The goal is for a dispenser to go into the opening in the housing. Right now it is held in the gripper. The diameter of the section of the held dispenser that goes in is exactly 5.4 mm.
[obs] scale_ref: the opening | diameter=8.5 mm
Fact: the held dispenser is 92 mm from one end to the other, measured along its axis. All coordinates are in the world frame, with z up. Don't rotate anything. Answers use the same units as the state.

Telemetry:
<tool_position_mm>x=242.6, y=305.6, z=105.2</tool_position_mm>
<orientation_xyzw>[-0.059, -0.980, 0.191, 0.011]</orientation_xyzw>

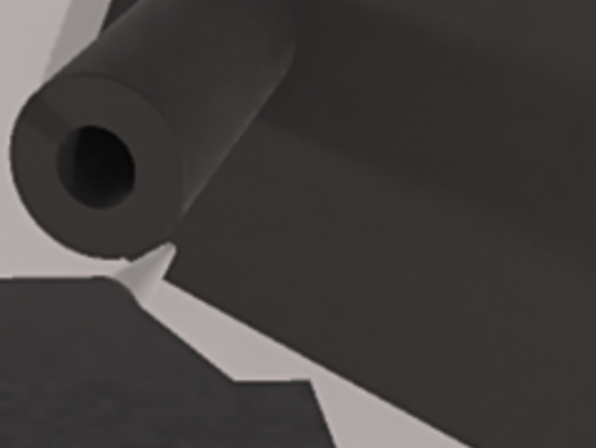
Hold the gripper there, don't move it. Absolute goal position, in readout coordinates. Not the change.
x=242.6, y=305.6, z=105.2

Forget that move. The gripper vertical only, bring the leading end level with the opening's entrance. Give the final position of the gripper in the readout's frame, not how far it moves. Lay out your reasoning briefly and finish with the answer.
Now at x=242.6, y=305.6, z=105.2
Move by x=0.0, y=0.0, z=-5.4
x: 242.6 + 0.0 = 242.6
y: 305.6 + 0.0 = 305.6
z: 105.2 - 5.4 = 99.8
=> x=242.6, y=305.6, z=99.8
